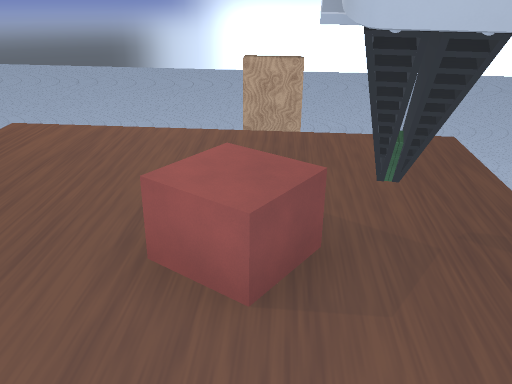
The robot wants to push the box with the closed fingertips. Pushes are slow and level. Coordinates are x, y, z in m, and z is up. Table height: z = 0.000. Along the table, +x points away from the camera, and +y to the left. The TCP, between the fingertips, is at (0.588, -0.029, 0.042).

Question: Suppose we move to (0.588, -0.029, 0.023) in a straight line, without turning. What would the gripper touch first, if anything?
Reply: Nothing
